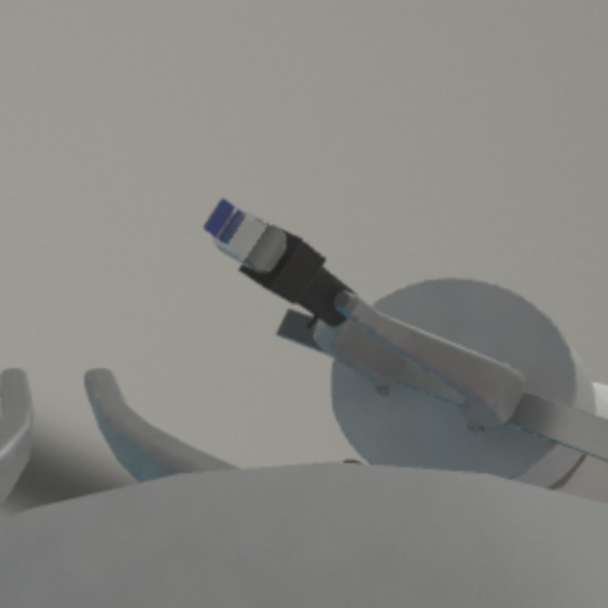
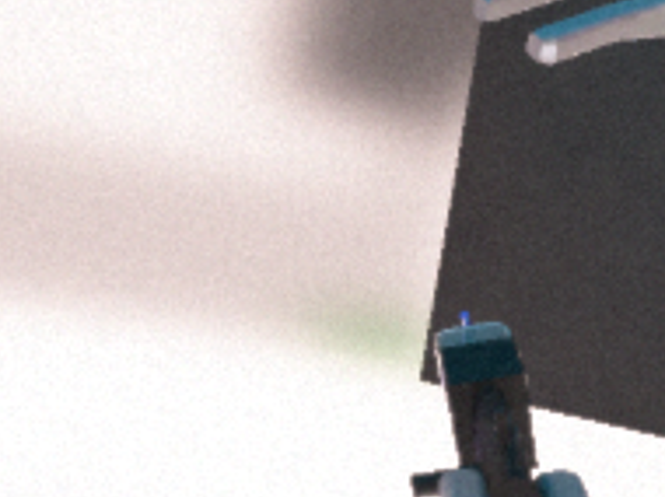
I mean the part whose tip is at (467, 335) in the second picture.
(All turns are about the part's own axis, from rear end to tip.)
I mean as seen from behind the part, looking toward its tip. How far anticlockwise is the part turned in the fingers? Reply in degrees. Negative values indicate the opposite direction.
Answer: 9.6

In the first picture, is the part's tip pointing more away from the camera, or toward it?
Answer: toward

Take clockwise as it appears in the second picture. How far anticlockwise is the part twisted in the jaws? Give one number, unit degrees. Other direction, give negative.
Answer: 9.6

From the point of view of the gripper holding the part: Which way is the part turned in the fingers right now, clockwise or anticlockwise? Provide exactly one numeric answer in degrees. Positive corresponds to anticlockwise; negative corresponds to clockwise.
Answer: 9.6
